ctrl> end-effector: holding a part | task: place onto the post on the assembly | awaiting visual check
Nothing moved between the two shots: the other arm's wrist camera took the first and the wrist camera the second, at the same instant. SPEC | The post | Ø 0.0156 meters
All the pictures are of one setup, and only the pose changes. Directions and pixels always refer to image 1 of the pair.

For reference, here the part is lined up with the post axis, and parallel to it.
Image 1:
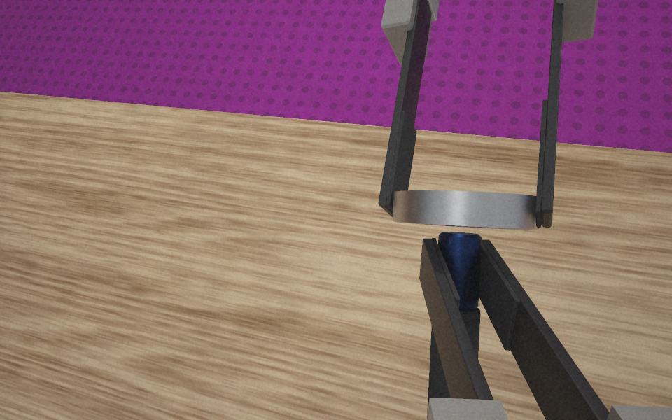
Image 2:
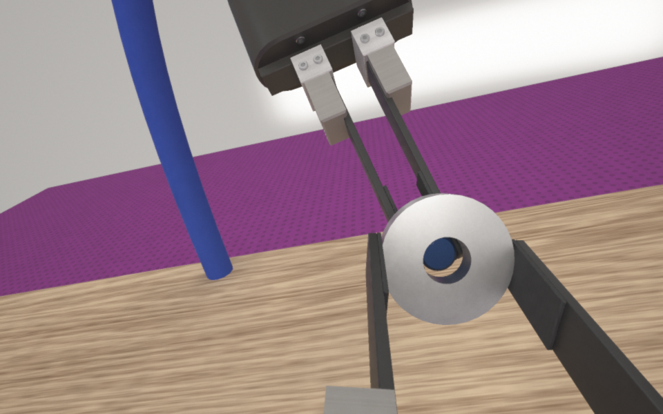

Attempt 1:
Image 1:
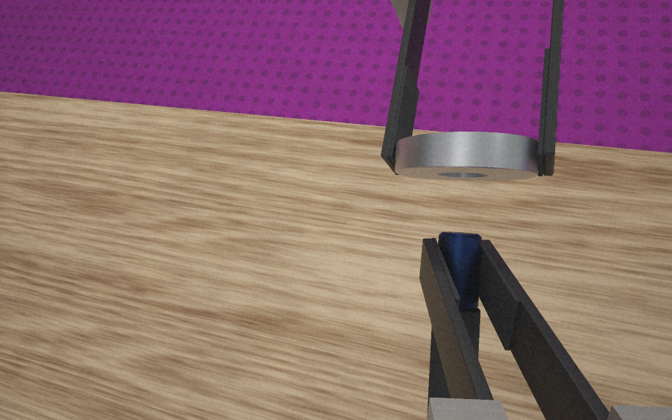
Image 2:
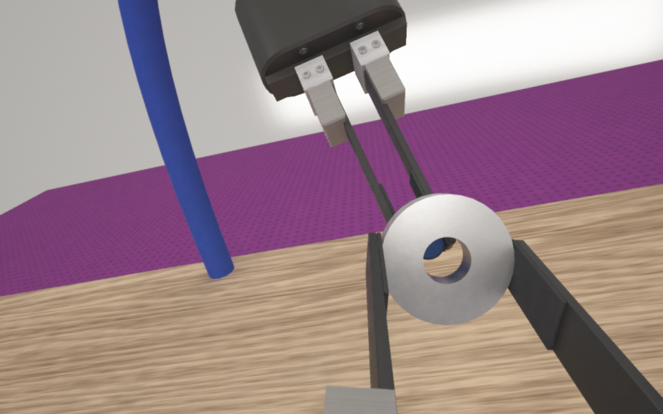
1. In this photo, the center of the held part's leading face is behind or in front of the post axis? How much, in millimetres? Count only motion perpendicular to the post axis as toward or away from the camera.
Behind, 0.9 mm
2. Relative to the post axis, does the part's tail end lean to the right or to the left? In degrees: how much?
Right, 0.3 degrees
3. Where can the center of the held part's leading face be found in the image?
(462, 175)
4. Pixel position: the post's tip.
(460, 233)
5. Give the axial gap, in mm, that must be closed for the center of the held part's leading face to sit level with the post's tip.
21.9 mm

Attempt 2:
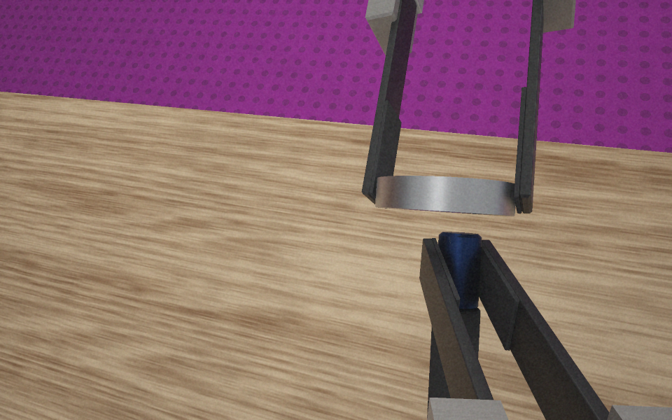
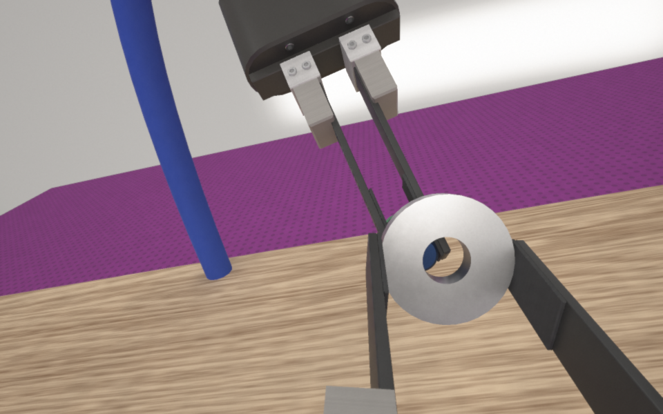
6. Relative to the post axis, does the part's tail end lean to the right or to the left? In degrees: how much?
Right, 1.2 degrees
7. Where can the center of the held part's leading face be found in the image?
(442, 211)
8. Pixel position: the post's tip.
(460, 233)
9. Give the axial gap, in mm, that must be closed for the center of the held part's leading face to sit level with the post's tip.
7.6 mm
